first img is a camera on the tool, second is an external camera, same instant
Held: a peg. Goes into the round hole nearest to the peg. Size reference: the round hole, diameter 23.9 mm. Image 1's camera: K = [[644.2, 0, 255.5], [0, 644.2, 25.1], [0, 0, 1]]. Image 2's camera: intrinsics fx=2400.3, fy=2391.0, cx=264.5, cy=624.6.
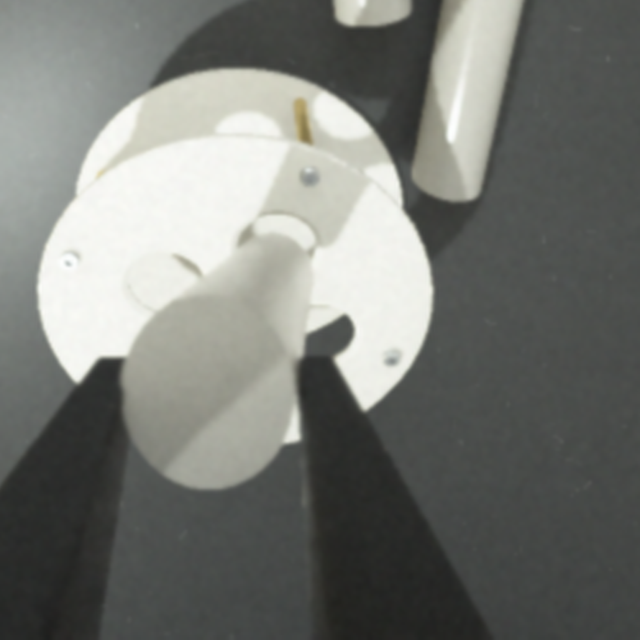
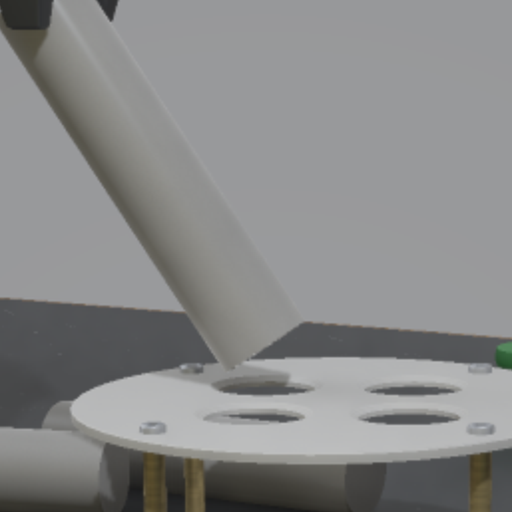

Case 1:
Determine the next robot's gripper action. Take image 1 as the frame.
Tilt the peg's tail end 5 degrees right and 34 degrees away from the camera, pivoting on its tip. Shift the peg 0.14 cm right. Then push it straight in.
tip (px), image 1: (272, 275)
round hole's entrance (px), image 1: (276, 250)
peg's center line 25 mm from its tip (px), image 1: (263, 290)
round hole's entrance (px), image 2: (266, 385)
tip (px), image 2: (265, 347)
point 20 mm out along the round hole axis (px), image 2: (265, 304)
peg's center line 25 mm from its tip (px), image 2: (209, 261)
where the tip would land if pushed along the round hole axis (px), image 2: (266, 386)
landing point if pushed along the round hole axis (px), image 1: (271, 252)
